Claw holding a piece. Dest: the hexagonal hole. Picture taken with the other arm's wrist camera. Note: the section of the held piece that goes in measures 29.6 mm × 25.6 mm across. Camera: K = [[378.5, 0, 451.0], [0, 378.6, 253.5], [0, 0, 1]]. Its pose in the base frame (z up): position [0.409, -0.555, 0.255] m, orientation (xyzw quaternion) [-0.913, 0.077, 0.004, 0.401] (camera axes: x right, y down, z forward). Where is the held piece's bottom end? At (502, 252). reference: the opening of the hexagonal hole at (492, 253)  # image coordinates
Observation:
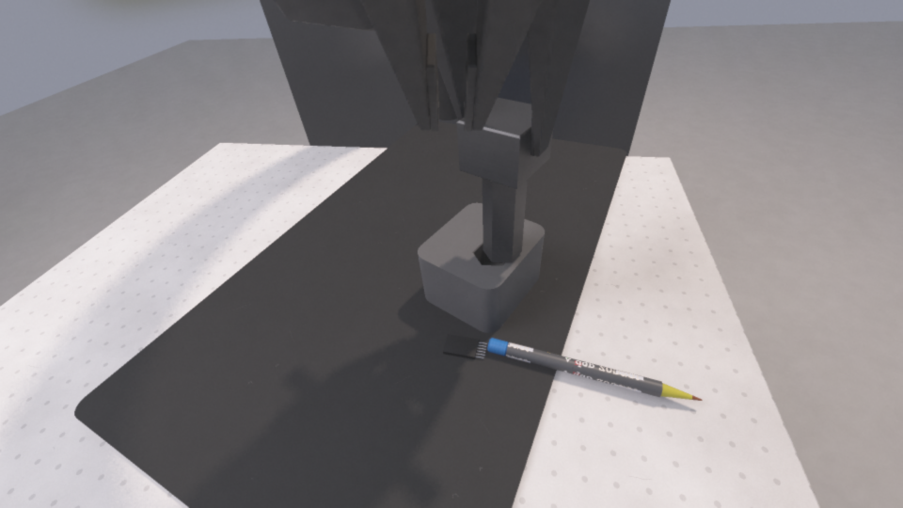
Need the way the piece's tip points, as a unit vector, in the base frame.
[0.00, 0.00, -1.00]
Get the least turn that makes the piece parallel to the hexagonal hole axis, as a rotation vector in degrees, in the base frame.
[0, 0, 0]
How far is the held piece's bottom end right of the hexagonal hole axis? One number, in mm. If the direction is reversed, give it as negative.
7.3
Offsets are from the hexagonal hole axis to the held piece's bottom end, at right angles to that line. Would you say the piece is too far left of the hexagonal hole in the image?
No
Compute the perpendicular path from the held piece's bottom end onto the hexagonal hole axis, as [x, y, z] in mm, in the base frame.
[-7.0, 1.9, 0.0]
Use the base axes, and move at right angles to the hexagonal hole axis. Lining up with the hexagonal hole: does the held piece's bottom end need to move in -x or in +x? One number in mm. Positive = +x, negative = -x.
-7.0
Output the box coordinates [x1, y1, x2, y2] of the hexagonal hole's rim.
[474, 241, 511, 265]
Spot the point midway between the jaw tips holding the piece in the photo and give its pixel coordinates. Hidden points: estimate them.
(504, 143)
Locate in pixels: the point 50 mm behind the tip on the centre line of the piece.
(503, 198)
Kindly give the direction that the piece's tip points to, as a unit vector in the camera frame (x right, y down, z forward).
[0.07, 0.73, 0.68]
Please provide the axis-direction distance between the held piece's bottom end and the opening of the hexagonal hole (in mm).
1.4 mm
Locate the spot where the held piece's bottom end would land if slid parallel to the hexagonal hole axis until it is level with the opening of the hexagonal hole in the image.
(502, 253)
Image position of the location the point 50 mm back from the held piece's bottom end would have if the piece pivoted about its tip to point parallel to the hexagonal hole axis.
(503, 198)
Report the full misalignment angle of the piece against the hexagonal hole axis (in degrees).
0 deg
